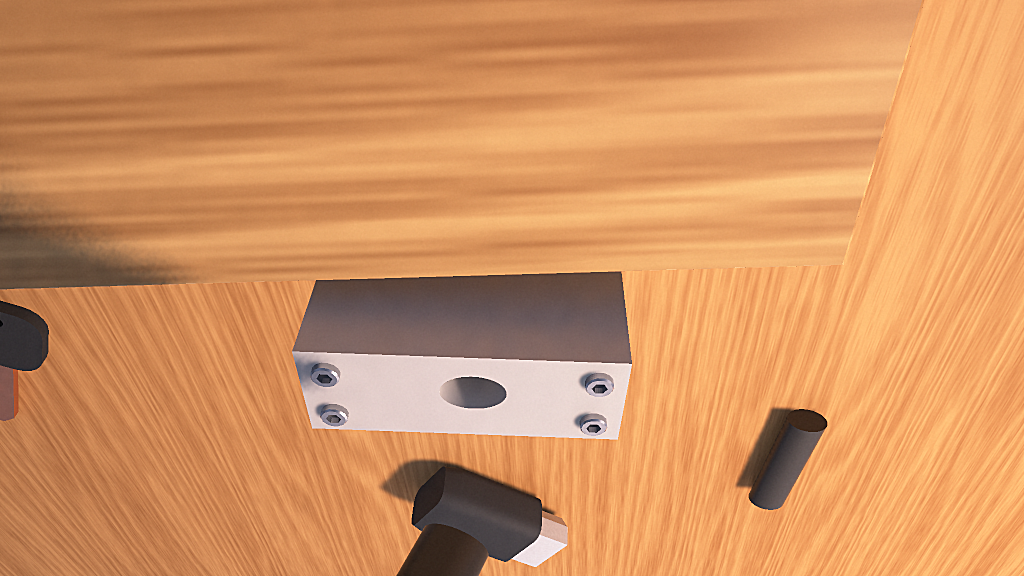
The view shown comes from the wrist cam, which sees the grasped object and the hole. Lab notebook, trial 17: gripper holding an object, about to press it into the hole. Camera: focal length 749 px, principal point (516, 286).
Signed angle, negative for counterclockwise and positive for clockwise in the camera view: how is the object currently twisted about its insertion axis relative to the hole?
-5.1°
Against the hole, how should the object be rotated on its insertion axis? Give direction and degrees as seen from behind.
Clockwise 5.1°
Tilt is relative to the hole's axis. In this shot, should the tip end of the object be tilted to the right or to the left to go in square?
It should be tilted to the left.
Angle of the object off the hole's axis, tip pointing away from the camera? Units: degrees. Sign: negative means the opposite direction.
0.7
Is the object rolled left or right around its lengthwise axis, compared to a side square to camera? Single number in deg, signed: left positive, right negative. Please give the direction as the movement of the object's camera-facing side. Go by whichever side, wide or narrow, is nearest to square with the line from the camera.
21.0
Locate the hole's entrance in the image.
(472, 393)
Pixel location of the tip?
(455, 542)
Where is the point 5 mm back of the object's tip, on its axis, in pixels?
(441, 568)
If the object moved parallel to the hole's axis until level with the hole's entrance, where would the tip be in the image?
(469, 394)
